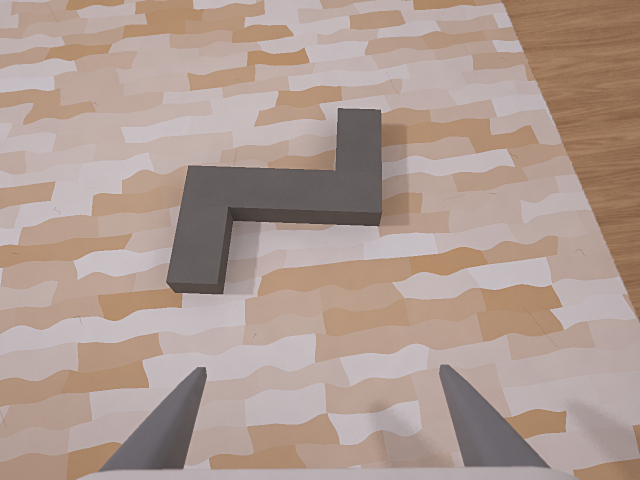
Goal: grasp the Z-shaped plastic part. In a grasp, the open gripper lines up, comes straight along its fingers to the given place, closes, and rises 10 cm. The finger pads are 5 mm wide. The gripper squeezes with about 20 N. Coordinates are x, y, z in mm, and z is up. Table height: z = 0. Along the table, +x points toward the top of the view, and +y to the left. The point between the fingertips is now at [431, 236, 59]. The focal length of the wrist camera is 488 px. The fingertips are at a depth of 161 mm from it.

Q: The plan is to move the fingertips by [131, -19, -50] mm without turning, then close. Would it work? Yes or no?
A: Yes

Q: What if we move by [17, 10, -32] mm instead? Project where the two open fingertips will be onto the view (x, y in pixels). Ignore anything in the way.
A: [204, 343] and [393, 341]

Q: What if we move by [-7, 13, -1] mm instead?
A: [164, 393] and [401, 391]

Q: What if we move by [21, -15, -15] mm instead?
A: [260, 321] and [464, 320]

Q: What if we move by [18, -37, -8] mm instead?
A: [318, 324] and [532, 322]
